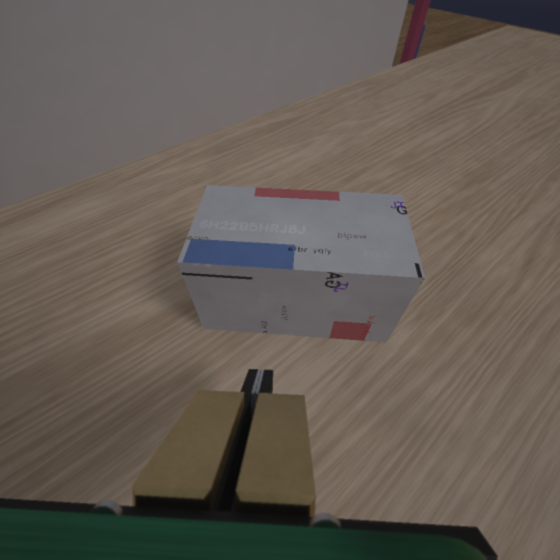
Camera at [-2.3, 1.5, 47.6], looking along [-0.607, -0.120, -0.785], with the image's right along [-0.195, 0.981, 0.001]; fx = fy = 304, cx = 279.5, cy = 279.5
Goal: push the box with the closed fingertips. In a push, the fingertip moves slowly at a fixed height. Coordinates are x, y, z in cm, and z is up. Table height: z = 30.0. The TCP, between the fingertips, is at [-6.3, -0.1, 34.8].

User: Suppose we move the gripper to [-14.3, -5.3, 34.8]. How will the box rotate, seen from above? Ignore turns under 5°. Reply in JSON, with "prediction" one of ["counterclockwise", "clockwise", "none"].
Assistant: {"prediction": "clockwise"}

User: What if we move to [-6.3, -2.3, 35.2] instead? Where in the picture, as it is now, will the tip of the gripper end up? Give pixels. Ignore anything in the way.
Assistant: [209, 375]

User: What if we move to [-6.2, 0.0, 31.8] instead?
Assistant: [266, 412]

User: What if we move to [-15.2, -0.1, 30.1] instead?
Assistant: [292, 289]

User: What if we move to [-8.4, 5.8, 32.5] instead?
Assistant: [388, 387]

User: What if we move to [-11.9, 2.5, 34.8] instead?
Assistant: [334, 292]

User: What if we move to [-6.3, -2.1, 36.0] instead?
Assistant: [209, 368]

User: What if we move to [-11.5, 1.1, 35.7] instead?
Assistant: [309, 283]
